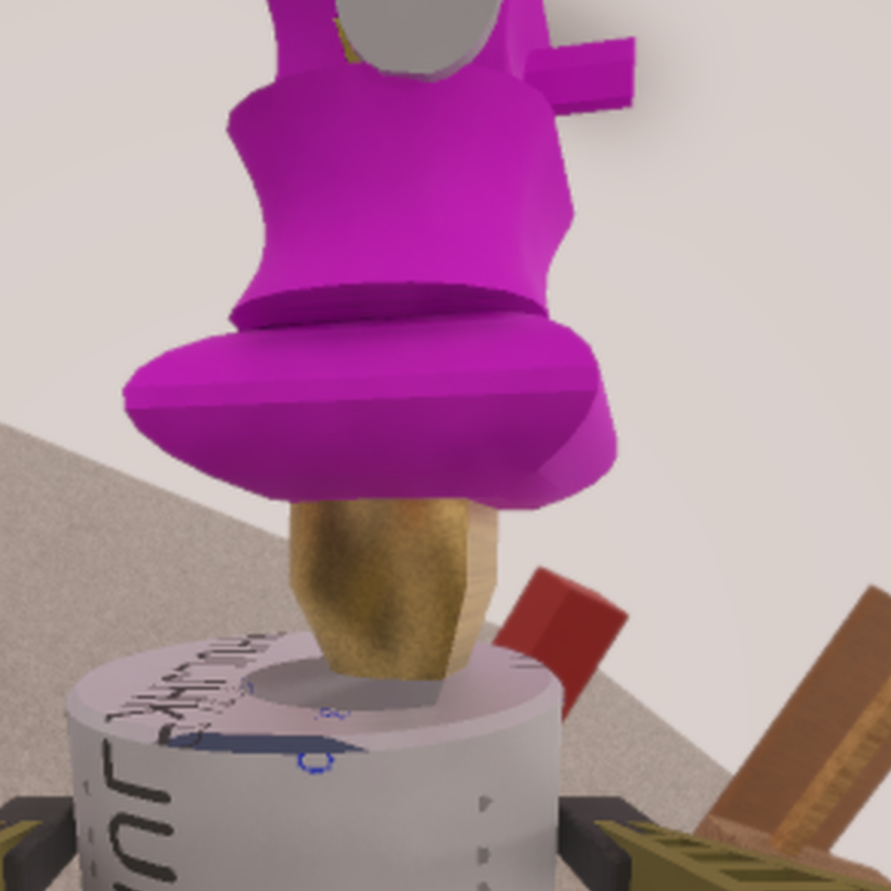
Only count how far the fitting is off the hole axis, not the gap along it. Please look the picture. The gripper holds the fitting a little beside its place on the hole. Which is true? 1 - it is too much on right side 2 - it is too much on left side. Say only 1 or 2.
1
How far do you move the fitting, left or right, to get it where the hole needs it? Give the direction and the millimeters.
5 mm left
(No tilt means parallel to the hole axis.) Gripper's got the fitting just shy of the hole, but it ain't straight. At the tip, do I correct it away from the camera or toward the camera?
Away
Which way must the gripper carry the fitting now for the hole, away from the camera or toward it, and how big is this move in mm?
Away from the camera, 12 mm.
